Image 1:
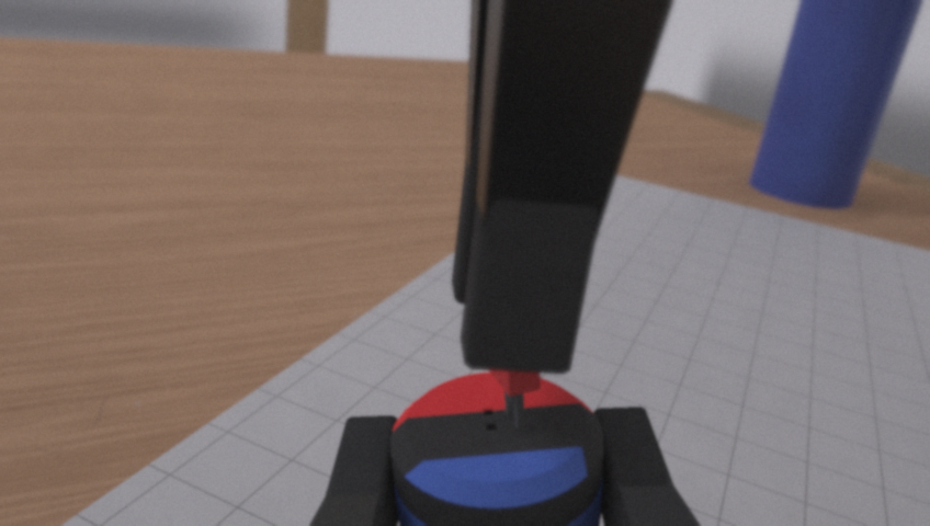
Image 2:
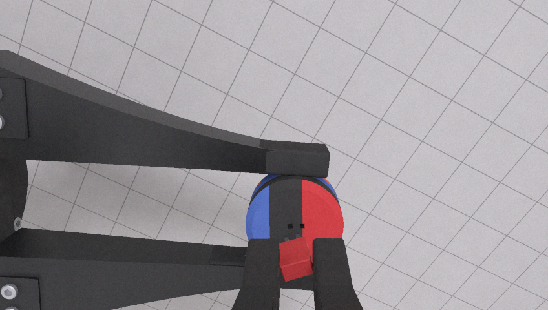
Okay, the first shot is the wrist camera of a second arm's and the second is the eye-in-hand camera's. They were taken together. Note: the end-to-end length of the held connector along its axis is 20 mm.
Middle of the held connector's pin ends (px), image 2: [292, 237]
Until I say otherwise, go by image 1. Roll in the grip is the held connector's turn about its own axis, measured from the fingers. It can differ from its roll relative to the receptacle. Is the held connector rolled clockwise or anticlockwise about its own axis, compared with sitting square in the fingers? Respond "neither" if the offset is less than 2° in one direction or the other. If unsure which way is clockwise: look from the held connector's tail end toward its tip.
Anticlockwise
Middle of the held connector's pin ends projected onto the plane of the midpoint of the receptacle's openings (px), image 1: [515, 421]
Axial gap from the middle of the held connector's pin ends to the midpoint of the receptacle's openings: 0.3 mm
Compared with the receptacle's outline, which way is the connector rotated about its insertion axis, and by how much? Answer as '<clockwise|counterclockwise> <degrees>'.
counterclockwise 15
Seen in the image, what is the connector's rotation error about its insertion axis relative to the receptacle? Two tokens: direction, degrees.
anticlockwise 15
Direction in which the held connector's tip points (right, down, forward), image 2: [-0.02, -0.24, 0.97]
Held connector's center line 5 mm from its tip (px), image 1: [513, 388]
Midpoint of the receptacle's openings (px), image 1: [490, 418]
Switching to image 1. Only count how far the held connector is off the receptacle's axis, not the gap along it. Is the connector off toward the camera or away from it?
toward
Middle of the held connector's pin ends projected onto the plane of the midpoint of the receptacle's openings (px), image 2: [292, 237]
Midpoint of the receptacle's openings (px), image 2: [296, 226]
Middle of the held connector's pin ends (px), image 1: [514, 419]
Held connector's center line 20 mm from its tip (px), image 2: [297, 269]
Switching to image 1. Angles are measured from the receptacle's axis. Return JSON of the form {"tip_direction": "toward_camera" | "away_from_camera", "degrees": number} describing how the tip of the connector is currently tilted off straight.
{"tip_direction": "toward_camera", "degrees": 4}
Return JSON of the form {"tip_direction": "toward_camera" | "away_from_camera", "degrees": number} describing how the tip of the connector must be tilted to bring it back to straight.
{"tip_direction": "away_from_camera", "degrees": 4}
